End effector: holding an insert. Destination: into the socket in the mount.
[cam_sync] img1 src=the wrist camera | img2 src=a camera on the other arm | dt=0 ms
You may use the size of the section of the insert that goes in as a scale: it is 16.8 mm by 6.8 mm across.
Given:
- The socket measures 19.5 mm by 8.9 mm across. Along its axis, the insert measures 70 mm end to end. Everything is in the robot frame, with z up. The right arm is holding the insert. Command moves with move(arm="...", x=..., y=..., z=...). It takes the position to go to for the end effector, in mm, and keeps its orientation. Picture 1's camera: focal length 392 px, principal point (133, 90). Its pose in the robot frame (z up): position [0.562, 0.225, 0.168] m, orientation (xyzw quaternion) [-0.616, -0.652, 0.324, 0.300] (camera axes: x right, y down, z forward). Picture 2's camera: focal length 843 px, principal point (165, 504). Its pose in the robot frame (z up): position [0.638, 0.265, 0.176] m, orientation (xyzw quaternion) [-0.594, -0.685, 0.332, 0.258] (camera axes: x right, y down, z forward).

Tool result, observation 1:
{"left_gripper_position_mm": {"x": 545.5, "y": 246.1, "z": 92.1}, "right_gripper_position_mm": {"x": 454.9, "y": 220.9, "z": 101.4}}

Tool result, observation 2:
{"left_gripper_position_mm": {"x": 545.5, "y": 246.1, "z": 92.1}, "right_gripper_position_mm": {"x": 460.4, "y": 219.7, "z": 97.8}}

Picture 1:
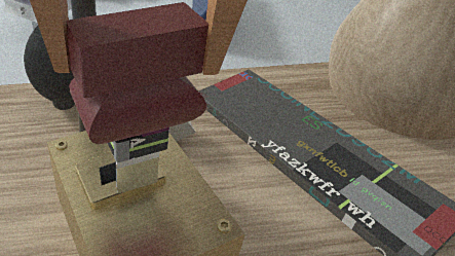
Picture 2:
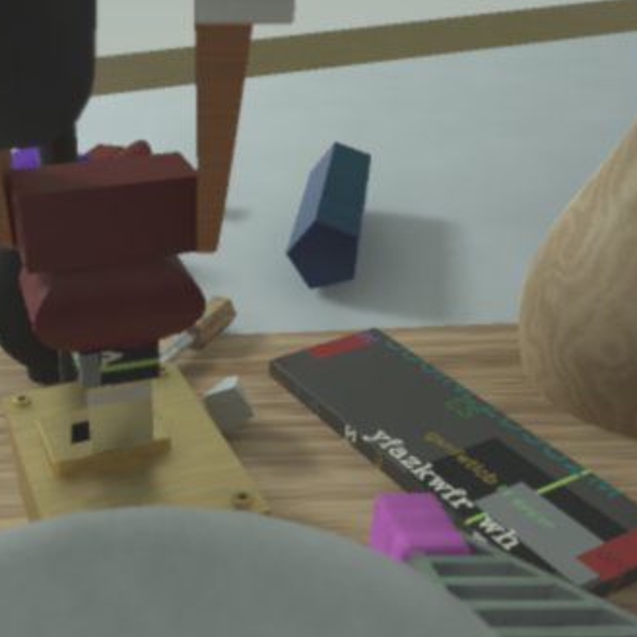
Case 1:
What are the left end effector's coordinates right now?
{"x": 545.5, "y": 246.1, "z": 92.1}
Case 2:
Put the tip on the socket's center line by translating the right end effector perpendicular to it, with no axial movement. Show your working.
Now at {"x": 460.4, "y": 219.7, "z": 97.8}
Move by {"x": -6.5, "y": -6.4, "z": 0.0}
x: 460.4 - 6.5 = 453.9
y: 219.7 - 6.4 = 213.3
z: 97.8 + 0.0 = 97.8
=> move(arm="right", x=453.9, y=213.3, z=97.8)
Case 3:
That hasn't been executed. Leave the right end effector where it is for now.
move(arm="right", x=460.4, y=219.7, z=97.8)
